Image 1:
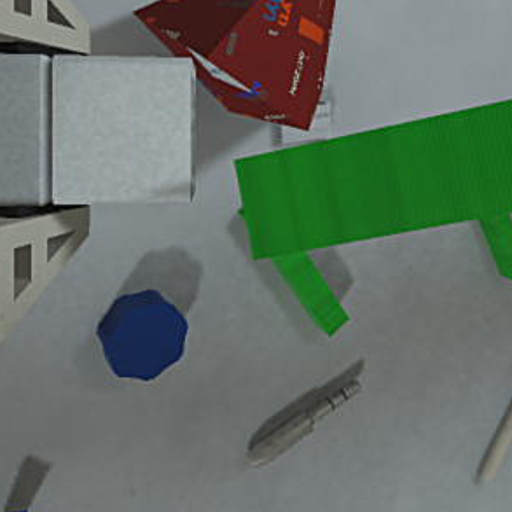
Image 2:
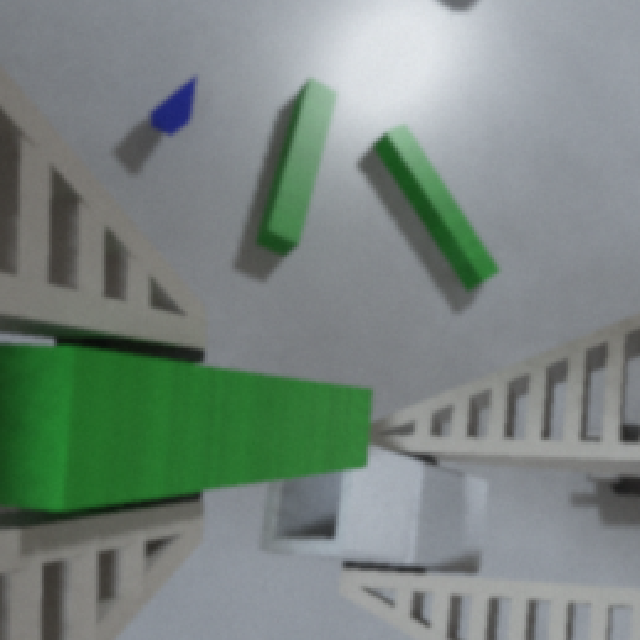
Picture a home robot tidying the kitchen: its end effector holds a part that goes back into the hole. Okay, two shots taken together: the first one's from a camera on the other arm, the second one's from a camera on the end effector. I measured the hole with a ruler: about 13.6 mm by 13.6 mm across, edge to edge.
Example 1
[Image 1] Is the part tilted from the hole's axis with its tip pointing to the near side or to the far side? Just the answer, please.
far side

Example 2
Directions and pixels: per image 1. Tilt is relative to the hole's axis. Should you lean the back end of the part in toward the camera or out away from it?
away

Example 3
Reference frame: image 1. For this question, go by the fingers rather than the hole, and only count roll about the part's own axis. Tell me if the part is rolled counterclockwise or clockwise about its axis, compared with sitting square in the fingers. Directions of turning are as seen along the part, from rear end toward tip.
clockwise

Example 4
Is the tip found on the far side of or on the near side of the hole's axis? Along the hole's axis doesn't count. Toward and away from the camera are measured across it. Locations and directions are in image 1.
near side

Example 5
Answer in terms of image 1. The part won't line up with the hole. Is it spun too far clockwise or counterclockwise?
It's spun 3° too far clockwise.

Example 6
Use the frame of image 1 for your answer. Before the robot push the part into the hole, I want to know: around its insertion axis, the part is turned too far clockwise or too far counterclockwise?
Too far clockwise

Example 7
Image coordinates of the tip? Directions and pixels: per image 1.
x=261, y=204

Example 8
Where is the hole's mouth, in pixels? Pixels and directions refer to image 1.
x=193, y=129

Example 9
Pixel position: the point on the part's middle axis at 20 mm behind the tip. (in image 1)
x=412, y=174

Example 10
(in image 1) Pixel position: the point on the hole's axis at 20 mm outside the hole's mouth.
x=330, y=129

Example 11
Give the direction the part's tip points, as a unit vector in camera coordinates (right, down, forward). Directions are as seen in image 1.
[-0.96, 0.21, 0.19]

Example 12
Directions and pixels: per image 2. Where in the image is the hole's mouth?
x=307, y=496

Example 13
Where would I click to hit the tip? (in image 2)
x=331, y=425

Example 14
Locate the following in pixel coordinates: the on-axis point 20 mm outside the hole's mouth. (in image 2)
x=211, y=475

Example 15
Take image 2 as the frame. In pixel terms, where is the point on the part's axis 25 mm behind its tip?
x=264, y=425

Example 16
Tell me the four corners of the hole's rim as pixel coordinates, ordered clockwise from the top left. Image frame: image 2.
x=283, y=457, x=343, y=455, x=332, y=537, x=272, y=536

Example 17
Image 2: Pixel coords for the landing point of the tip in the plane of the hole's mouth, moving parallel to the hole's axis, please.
x=369, y=437

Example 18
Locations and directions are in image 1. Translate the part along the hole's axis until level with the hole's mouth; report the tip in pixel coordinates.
x=189, y=206

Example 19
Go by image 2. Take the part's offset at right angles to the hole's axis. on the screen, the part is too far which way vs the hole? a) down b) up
b

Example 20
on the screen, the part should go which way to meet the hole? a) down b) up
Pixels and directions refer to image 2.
a

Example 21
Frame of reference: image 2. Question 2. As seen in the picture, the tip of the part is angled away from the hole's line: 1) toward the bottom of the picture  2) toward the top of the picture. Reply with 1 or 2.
2

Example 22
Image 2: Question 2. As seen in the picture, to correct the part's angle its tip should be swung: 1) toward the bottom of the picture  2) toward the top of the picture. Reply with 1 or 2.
1
